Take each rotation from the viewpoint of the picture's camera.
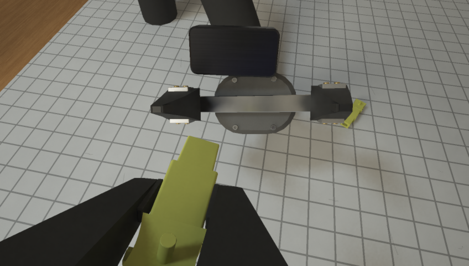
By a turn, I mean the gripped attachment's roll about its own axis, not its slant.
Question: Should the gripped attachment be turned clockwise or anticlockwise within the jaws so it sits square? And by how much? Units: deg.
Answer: Anticlockwise, 14 degrees
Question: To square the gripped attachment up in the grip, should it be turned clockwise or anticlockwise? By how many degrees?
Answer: Anticlockwise, 14 degrees
